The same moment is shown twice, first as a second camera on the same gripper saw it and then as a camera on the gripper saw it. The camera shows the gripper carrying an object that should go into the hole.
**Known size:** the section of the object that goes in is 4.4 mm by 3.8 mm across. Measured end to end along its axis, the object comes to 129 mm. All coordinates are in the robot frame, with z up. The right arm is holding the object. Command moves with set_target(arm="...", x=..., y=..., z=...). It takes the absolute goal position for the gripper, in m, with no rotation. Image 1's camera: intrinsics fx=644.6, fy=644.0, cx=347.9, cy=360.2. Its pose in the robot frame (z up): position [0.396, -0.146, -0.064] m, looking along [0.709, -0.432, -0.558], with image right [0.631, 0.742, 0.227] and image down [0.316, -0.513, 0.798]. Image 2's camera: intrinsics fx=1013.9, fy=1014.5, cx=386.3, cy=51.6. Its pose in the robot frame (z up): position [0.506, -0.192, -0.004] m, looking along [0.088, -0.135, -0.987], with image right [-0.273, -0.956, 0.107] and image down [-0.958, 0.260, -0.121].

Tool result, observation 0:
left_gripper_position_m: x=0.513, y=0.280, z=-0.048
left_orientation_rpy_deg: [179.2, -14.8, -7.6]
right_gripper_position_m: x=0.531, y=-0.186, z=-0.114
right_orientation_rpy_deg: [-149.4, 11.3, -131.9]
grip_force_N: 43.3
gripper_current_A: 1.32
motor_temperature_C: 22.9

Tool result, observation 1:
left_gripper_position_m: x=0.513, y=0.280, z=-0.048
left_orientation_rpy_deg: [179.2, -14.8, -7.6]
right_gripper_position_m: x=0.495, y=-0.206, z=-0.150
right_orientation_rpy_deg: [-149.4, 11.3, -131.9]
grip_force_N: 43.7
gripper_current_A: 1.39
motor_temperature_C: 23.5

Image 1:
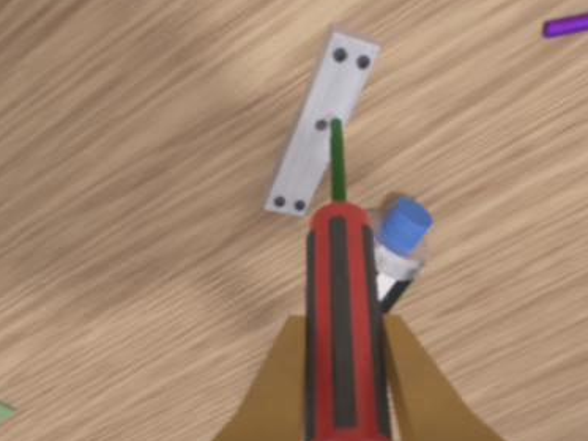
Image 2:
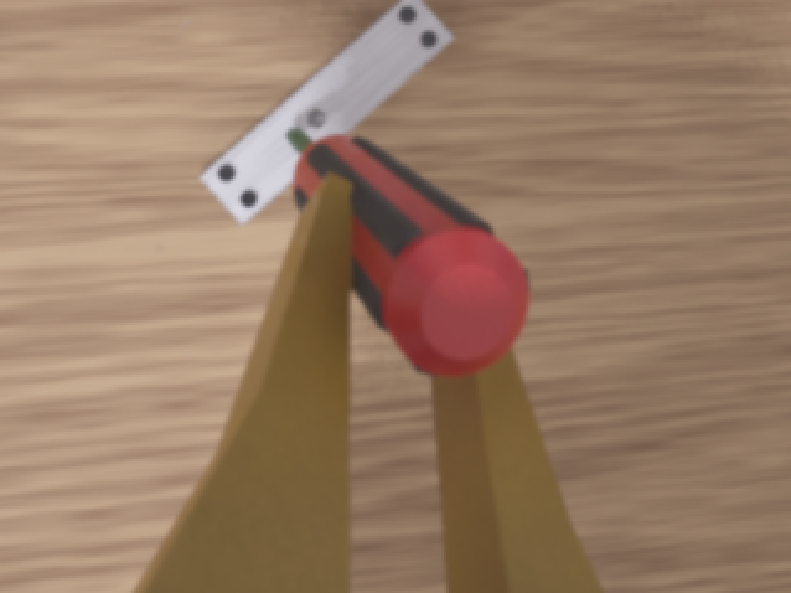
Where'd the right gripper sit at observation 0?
x=0.531, y=-0.186, z=-0.114

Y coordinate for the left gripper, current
0.280 m

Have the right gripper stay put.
set_target(arm="right", x=0.495, y=-0.206, z=-0.150)

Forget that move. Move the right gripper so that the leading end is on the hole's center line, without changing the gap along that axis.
set_target(arm="right", x=0.498, y=-0.212, z=-0.150)
